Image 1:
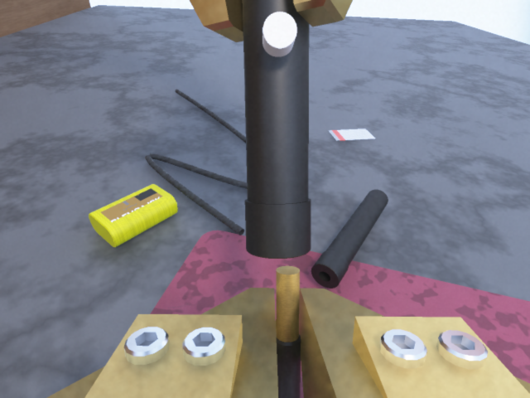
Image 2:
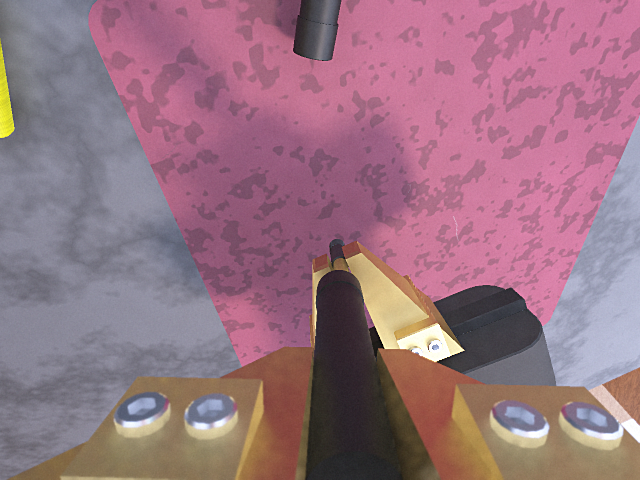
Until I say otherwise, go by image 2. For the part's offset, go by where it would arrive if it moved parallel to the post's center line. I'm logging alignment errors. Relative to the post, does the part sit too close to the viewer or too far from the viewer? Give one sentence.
It sits too far from the viewer.
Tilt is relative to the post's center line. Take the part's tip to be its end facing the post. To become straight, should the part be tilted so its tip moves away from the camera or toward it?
It should be tilted so its tip moves toward the camera.
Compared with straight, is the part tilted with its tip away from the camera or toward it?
It's tilted with its tip away from the camera.
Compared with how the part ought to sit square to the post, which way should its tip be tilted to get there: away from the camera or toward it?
Toward it
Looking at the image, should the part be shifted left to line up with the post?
No
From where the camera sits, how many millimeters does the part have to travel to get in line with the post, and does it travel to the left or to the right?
2 mm, to the right
